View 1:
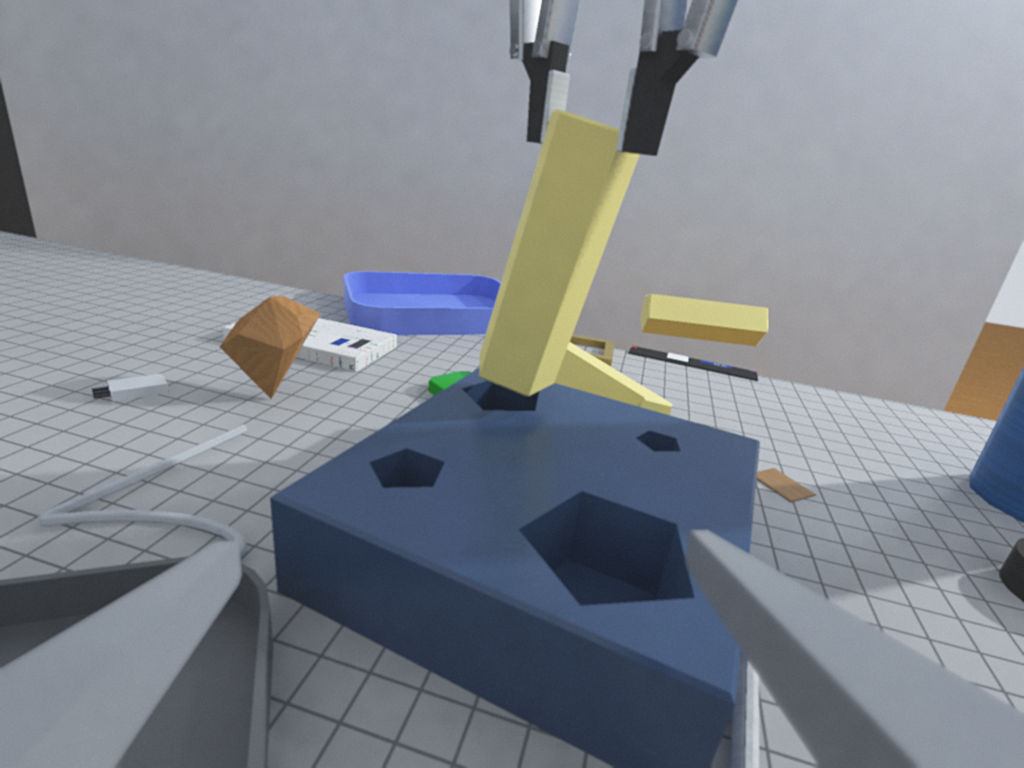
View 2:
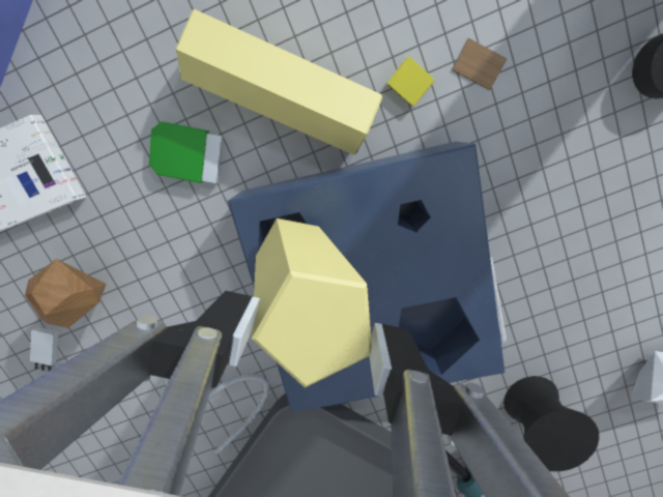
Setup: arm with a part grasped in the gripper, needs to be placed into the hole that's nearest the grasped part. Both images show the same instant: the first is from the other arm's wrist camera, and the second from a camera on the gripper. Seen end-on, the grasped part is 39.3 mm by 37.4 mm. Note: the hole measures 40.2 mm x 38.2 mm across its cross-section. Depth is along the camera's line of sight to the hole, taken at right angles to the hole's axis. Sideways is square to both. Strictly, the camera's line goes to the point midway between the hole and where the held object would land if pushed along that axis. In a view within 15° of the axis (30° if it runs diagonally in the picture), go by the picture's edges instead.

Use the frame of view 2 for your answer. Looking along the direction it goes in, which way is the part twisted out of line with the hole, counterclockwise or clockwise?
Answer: It's twisted 26° clockwise out of line.
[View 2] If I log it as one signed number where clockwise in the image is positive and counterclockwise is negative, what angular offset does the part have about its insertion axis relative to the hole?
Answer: 26°
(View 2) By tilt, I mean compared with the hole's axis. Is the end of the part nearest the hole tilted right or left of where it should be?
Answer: left
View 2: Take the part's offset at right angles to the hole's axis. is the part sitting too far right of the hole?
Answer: yes
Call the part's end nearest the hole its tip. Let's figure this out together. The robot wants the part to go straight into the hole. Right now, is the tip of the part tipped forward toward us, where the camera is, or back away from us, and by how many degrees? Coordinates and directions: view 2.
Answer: Back away from us, 8 degrees.
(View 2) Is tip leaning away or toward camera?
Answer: away
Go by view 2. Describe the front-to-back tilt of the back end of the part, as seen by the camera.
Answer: Leaning toward the camera
